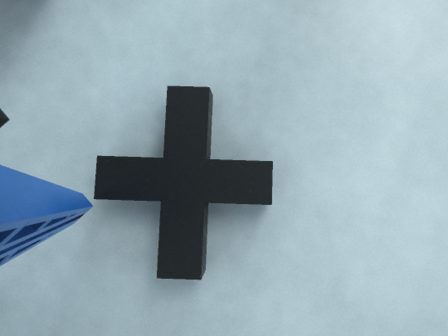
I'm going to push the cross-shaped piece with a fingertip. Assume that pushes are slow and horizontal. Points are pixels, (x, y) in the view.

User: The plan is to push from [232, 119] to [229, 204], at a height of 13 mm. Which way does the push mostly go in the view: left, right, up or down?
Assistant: down

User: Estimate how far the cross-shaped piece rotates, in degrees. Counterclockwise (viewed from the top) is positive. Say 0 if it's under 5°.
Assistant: -33
